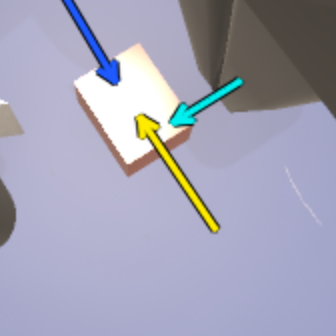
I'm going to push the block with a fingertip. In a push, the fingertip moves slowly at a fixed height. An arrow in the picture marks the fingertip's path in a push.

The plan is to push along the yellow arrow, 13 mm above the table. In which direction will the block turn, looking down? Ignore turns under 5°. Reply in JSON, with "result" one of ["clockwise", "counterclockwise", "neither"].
{"result": "neither"}
